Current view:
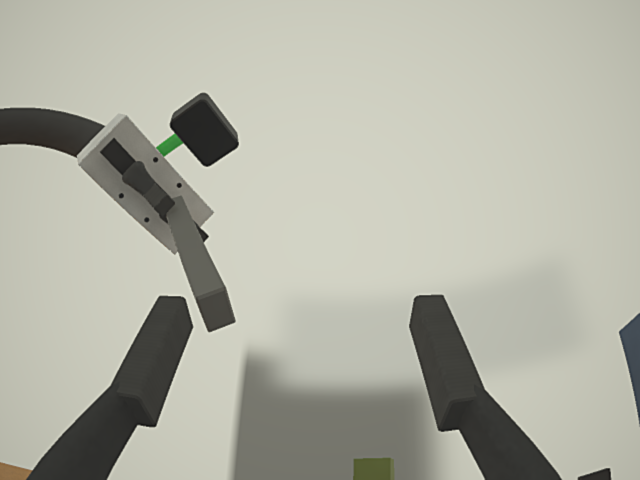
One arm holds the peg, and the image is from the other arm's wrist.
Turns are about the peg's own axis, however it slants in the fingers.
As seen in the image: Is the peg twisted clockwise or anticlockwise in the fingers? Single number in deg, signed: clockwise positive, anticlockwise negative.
27.1

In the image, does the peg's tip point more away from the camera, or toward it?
toward
